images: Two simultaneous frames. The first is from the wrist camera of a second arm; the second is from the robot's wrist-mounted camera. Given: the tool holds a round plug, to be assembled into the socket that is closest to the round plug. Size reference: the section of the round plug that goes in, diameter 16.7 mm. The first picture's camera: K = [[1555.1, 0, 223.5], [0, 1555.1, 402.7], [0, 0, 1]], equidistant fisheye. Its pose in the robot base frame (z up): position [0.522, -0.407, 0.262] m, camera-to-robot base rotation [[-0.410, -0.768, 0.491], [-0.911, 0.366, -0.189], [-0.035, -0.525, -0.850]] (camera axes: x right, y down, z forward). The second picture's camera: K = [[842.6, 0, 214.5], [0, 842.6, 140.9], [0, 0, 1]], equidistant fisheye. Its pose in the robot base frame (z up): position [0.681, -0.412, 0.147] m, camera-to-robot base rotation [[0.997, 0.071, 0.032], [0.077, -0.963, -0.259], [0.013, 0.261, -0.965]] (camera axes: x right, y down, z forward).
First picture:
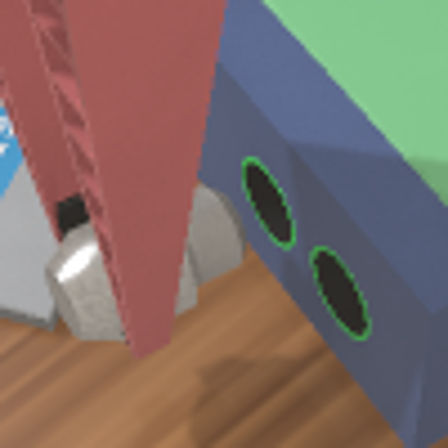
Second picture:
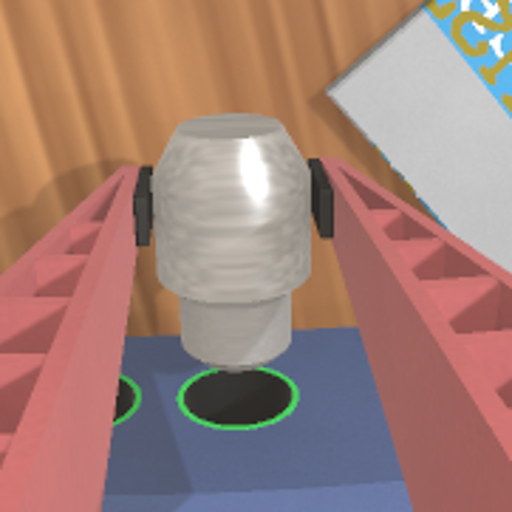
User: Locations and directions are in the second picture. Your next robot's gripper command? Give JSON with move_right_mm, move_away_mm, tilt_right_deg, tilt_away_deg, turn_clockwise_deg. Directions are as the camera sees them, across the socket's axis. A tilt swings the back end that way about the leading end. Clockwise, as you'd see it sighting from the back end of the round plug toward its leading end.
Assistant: {"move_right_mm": -0.1, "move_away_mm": 0.2, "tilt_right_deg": 0, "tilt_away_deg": 0, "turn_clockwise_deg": 0}

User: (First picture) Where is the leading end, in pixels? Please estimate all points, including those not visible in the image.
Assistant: [231, 220]

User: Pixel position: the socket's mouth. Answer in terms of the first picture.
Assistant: [268, 203]

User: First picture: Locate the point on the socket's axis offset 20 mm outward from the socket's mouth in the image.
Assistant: [176, 248]

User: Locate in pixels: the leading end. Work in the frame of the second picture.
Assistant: [237, 352]

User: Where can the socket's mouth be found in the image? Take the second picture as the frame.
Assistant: [238, 395]

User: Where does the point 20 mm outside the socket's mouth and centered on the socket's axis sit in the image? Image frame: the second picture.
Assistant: [234, 281]

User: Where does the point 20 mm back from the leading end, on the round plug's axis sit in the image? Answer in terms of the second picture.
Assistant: [232, 231]

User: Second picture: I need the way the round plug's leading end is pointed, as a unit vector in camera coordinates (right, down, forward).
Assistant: [0.04, 0.96, 0.26]

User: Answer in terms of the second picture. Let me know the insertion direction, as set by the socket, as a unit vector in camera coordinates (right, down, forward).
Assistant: [0.04, 0.96, 0.26]

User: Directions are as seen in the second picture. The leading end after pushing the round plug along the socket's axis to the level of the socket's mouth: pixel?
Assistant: [238, 396]

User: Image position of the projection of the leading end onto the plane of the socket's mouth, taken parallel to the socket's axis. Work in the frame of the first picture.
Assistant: [267, 202]

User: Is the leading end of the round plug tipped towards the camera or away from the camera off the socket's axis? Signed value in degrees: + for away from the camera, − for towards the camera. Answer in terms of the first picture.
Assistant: 0
